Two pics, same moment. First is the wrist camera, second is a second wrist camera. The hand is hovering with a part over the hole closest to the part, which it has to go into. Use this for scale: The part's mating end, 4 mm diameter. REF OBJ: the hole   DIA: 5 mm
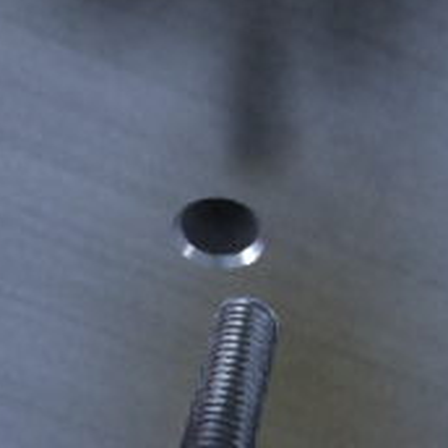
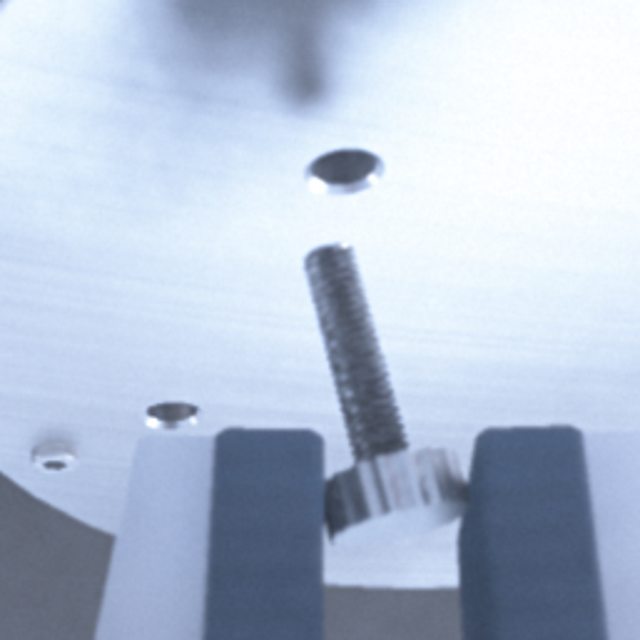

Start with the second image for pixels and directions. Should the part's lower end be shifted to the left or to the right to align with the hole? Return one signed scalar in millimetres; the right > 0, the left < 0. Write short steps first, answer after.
Tip at [327, 253], hole at [344, 172]
Gap along the axis ≈ 6.9 mm
Pushed straight in, it lands at [317, 175]
Its miss has a component of 27.2 px to the left
Scale that way ≈ 13.61 px/mm
Offset = 27.2 / 13.61 = 2.0 mm
So: +2.0
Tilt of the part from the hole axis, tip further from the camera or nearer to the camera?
Nearer
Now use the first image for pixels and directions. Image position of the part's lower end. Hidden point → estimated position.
[247, 321]
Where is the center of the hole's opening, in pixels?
[219, 233]
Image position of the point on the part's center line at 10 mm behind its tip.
[218, 443]
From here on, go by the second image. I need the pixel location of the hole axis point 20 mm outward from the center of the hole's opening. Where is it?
[379, 415]
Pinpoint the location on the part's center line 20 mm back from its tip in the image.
[400, 519]
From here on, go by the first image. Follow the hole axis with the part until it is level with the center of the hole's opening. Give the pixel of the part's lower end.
[251, 235]
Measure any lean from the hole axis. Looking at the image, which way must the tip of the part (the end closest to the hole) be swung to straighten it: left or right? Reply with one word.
left
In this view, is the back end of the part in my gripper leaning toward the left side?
Yes
